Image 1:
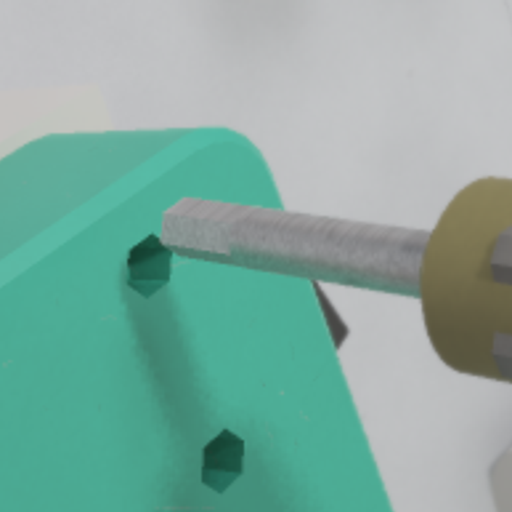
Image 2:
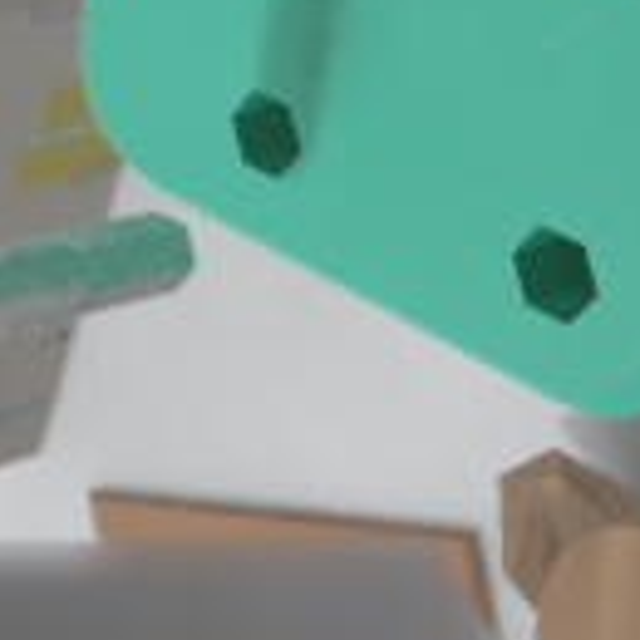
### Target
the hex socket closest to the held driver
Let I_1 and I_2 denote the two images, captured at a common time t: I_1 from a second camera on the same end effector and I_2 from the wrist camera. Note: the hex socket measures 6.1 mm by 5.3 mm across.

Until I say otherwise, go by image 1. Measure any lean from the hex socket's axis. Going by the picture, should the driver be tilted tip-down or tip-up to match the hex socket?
tip-down
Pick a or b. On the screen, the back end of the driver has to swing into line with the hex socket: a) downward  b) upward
b
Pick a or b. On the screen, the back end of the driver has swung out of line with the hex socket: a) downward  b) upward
a
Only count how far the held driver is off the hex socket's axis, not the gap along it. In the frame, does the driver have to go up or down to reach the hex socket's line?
It has to go down in the frame.
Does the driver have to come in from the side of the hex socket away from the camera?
No
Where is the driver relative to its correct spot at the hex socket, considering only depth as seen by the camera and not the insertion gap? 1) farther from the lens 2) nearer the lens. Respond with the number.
2
